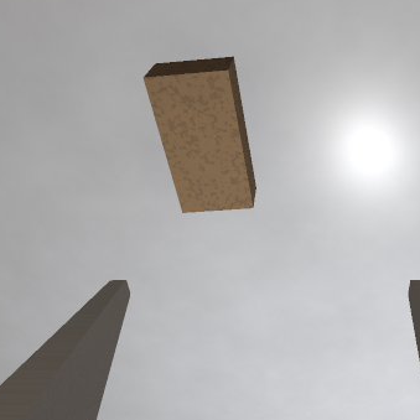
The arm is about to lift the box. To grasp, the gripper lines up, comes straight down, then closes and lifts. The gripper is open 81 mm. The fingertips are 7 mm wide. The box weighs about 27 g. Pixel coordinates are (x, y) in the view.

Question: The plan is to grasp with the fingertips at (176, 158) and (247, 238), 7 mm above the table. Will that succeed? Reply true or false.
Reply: false
